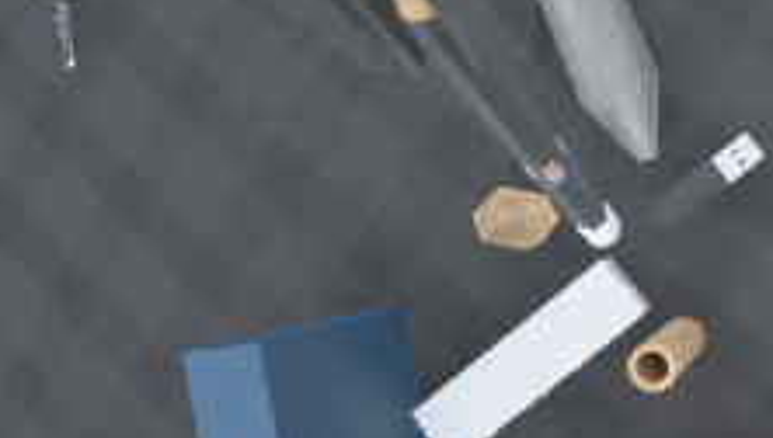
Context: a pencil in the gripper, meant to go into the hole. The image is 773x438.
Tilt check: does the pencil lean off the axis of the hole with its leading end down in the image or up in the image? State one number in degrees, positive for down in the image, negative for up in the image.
16
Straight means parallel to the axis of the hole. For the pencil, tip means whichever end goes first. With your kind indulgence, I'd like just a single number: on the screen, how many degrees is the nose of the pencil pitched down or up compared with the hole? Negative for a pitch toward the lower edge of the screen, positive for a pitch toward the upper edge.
-16°
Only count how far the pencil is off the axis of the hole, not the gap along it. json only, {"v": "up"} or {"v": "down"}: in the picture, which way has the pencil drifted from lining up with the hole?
{"v": "up"}
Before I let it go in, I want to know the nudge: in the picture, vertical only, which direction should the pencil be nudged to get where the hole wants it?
Down
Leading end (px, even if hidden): [603, 229]
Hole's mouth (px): [652, 367]
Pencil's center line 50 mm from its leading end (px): [542, 153]
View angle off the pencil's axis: 18 degrees
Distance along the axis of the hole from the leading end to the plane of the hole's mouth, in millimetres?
Unclear from nearly end-on: about 38 to 67 mm. A look from the side would settle it.
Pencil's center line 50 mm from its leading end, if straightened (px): [538, 240]
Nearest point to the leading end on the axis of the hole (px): [617, 399]
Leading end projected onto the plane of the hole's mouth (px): [640, 223]
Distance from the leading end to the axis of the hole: 33.7 mm
